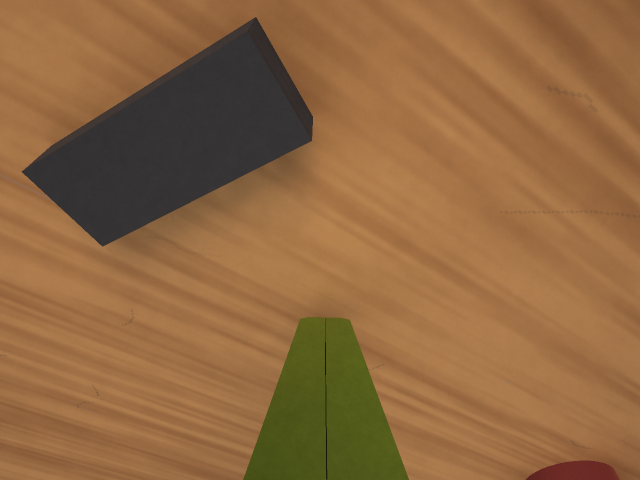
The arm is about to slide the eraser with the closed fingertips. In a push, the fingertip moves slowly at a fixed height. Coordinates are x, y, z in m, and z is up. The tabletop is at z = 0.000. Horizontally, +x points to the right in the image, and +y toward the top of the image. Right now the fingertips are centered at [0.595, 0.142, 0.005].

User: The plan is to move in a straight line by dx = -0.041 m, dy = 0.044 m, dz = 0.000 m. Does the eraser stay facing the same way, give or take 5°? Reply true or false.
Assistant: false
